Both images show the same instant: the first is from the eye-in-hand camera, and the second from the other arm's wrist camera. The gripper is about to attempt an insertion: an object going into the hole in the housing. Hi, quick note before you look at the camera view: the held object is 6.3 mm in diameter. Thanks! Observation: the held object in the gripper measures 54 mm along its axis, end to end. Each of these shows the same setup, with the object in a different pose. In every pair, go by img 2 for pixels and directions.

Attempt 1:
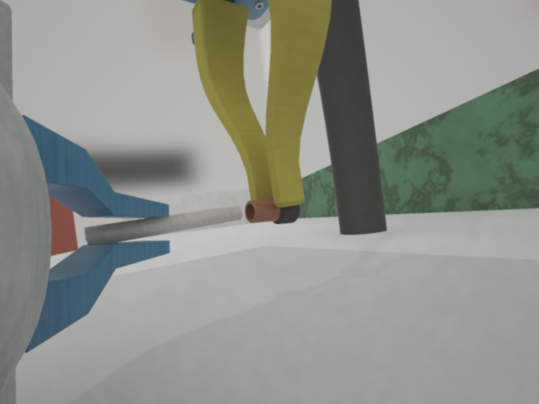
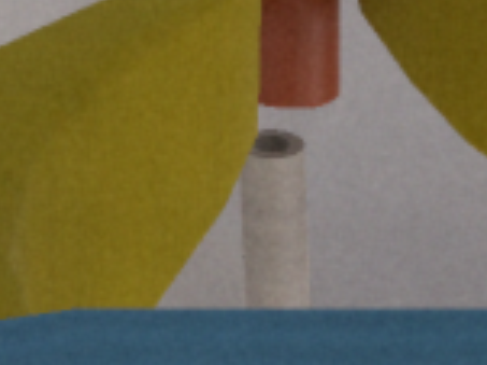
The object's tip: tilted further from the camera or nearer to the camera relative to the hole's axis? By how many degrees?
6° nearer

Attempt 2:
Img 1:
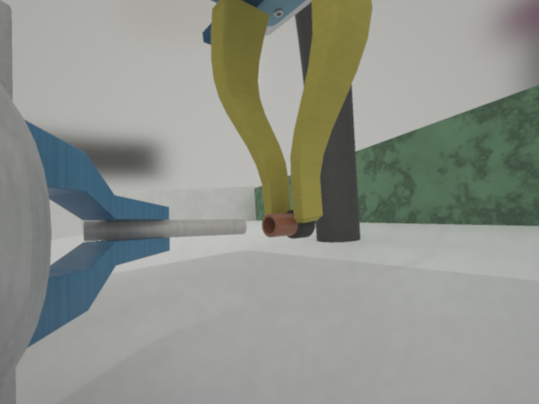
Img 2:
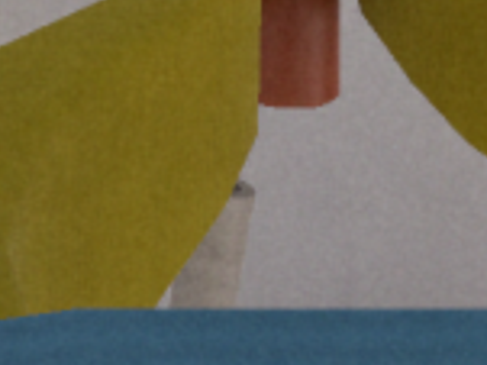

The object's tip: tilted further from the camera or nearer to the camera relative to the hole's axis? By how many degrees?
2° further
